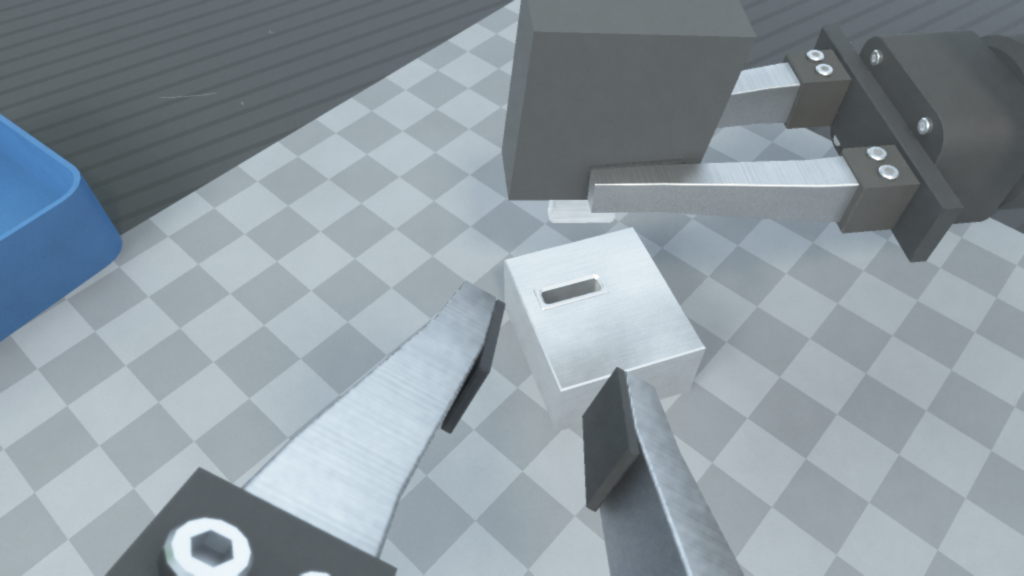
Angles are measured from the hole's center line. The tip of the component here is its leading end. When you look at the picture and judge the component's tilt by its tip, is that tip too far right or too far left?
The tip is too far left.
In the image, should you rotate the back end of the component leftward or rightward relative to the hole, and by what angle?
Leftward, 6°
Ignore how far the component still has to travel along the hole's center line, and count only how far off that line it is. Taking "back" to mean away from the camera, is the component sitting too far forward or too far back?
too far back
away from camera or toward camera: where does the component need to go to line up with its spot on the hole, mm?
toward camera, 2.2 mm
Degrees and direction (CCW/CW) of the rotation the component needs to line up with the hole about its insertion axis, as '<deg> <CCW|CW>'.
12 CCW
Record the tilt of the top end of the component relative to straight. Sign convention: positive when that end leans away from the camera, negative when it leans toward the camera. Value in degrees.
-2°
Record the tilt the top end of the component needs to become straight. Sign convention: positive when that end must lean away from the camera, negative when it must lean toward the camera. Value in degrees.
2°
